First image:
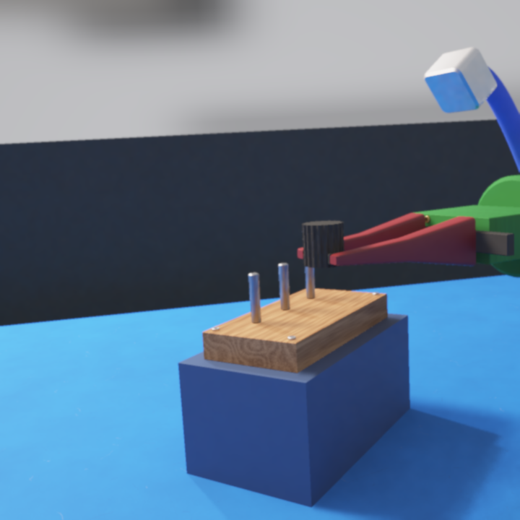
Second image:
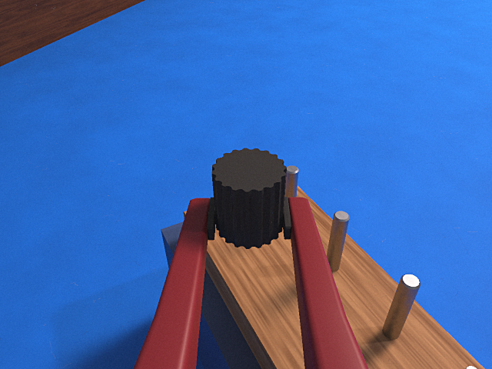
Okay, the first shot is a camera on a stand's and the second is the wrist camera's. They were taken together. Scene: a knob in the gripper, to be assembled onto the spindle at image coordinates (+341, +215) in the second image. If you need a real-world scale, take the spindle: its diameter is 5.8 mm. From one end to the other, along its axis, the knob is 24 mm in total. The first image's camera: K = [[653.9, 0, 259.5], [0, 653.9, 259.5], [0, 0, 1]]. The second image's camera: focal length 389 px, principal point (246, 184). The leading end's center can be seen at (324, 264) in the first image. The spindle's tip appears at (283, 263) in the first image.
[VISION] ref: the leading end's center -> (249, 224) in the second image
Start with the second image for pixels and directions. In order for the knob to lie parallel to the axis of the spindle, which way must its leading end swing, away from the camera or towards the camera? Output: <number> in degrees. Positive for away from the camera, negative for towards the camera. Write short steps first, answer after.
Leading end at (249, 224)
20 mm back along its center line: (249, 178)
If it were straight, that would be at (249, 178)
The difference has a component of 0.0 px away from the camera
At about 1.95 px/mm, that's 0.0 / 1.95 = 0.0 mm
Its rear end leans asin(0.0 / 20) = 0° that way
Answer: 0

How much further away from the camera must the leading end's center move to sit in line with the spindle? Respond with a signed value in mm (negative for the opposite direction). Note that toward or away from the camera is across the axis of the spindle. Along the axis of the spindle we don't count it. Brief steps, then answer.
The second image: leading end at (249, 224), spindle at (341, 215)
The first image: leading end at (324, 264), spindle at (283, 263)
Let g be the gap along the axis, d the offset away from the second image's camera, and s the offset to the right in the second image
s ≈ -32.0 mm
In the second image it looks -9.2 mm out along the axis: 0.75 g + 0.65 d + 0.1 s = -9.2
In the first image it looks 23.4 mm across the axis (right is positive): -0.93 d - 0.38 s = 23.4
Solving: g = 2.5 mm, d = -12.1 mm
Answer: +12.1

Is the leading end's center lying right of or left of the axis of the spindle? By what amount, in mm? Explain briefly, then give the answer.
Leading end at (249, 224), spindle at (341, 215)
Gap along the axis ≈ 2.5 mm
Pushed straight on, it lands at (249, 229)
Its miss has a component of 90.4 px left
Scale that way ≈ 2.83 px/mm
Offset = 90.4 / 2.83 = 31.9 mm
Answer: left, 31.9 mm
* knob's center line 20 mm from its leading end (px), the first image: (322, 229)
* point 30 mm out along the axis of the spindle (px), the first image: (280, 214)
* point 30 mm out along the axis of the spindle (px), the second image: (355, 145)
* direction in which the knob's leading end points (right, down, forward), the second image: [0.01, 0.79, 0.61]
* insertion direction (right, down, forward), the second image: [0.01, 0.79, 0.61]
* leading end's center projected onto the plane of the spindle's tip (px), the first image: (324, 268)
